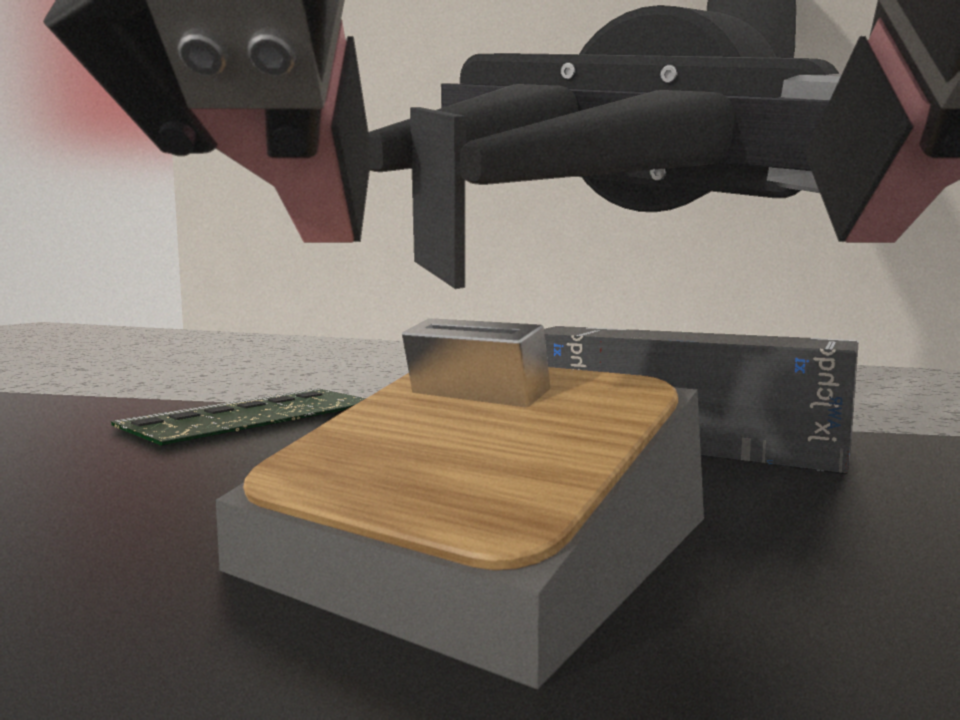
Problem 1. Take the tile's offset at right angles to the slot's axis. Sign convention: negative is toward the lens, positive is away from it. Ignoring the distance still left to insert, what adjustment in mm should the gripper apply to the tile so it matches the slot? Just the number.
-7.1

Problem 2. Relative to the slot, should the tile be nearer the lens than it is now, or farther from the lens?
Nearer

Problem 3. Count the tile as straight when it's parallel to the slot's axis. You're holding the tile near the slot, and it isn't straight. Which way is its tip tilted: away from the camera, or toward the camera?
away

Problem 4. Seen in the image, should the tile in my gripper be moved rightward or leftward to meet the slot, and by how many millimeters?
Rightward, 5.4 mm

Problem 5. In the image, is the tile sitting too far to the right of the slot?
No

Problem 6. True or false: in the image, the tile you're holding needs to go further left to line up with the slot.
False

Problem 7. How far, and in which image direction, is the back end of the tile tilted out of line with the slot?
8° to the right
